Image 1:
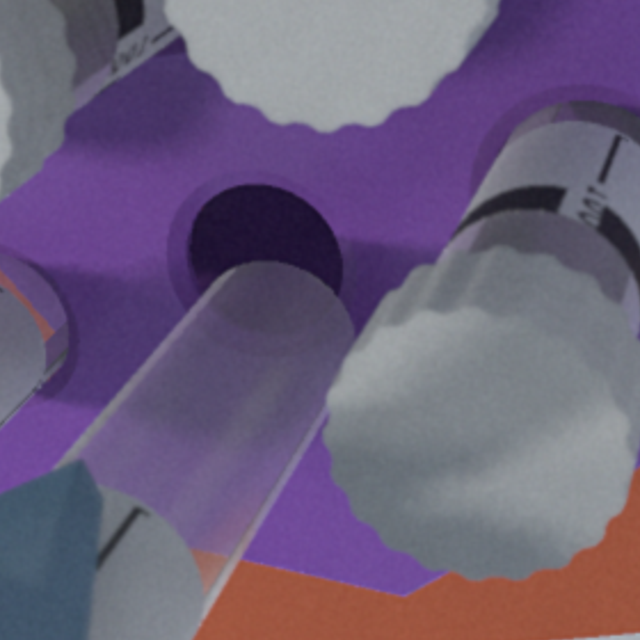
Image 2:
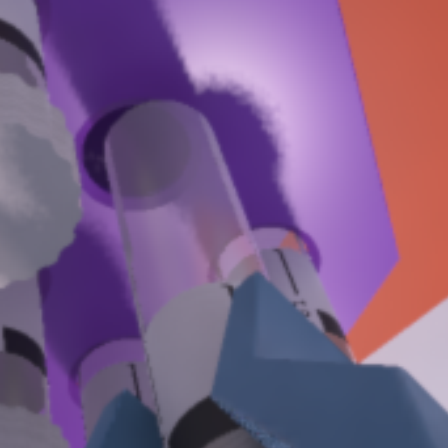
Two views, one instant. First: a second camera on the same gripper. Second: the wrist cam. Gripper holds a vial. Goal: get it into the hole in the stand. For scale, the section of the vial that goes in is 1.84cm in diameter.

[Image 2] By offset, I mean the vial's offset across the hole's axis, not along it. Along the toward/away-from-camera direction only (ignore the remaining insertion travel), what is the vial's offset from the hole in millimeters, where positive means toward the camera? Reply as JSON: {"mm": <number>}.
{"mm": 5.1}
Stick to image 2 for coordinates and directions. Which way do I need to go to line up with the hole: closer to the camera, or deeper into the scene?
Deeper into the scene.
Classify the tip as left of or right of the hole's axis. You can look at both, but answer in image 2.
Right
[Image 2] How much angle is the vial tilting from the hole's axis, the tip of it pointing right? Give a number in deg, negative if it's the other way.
0
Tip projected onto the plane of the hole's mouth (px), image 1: (296, 309)
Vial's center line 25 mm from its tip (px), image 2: (184, 231)
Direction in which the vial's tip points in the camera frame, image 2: [-0.28, -0.58, 0.76]
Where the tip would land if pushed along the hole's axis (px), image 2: (153, 126)
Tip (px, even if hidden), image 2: (159, 147)
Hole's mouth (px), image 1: (259, 266)
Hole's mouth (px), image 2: (138, 156)
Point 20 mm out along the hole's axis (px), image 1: (199, 339)
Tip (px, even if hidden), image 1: (278, 335)
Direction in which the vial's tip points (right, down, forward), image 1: [0.35, -0.47, 0.81]
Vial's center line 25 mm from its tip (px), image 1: (201, 441)
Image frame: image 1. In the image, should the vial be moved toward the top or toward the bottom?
Top
